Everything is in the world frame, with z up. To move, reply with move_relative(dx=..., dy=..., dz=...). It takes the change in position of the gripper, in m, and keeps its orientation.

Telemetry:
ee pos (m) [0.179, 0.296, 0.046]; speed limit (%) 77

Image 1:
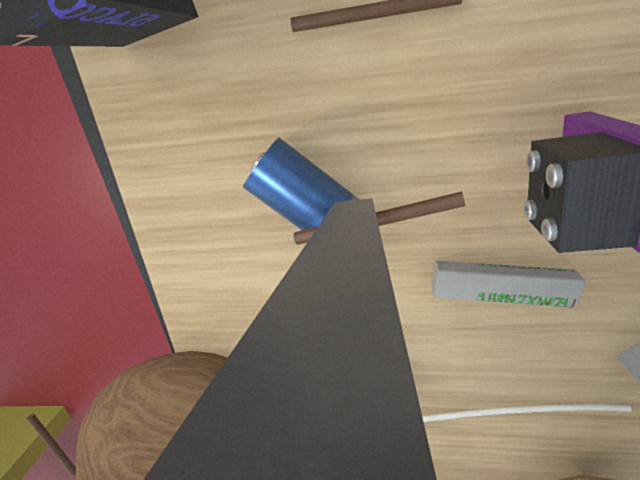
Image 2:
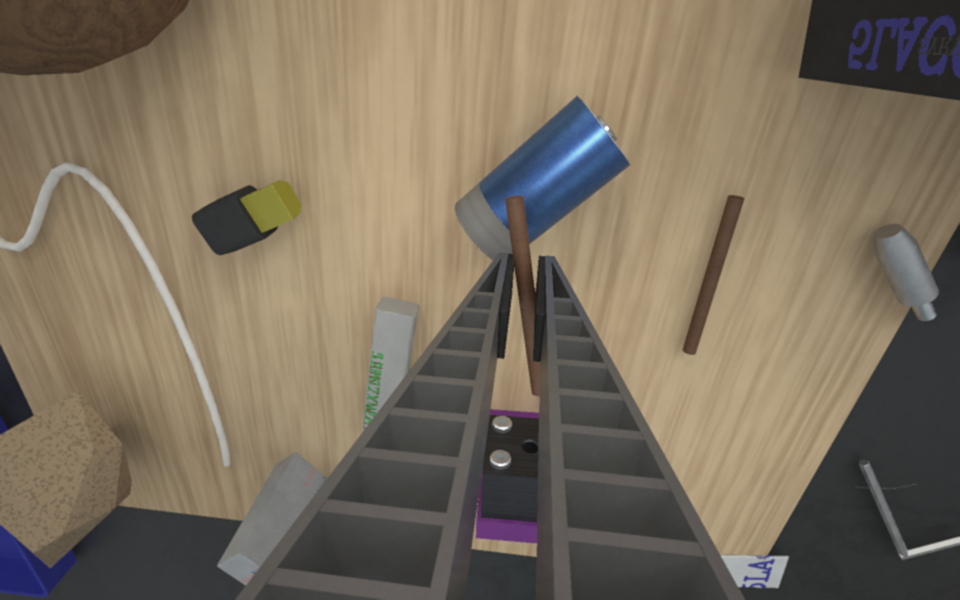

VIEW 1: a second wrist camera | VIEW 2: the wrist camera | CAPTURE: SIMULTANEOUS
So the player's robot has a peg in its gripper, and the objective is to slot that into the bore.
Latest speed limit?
77%

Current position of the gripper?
[0.179, 0.296, 0.046]
